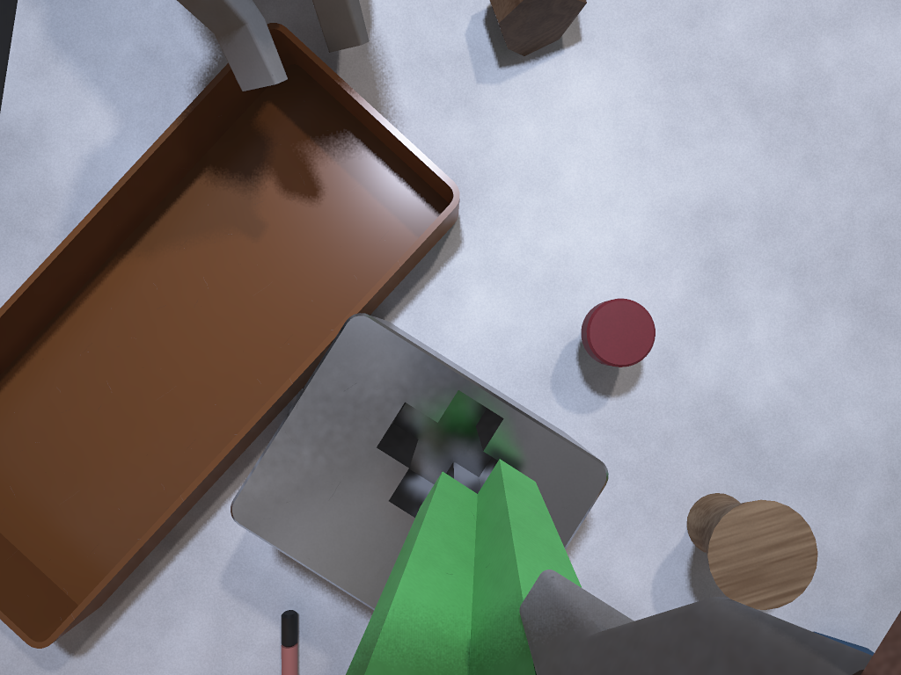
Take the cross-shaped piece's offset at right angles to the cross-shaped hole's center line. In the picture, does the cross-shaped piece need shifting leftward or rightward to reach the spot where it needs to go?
It needs shifting leftward.
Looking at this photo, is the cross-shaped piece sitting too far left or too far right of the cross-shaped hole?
It's sitting too far right.
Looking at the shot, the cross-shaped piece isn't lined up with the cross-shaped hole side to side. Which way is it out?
Right
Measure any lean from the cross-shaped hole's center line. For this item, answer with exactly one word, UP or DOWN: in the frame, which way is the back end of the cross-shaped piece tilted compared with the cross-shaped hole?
UP
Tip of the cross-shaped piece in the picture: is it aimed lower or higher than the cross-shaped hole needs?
lower
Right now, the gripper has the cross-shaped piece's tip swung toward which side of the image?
Right
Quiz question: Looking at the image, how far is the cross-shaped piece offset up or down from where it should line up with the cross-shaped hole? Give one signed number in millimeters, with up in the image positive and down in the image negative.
-17.5 mm
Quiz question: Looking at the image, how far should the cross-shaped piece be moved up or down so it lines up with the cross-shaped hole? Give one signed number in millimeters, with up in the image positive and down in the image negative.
+17.5 mm
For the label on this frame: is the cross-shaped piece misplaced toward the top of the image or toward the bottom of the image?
Bottom
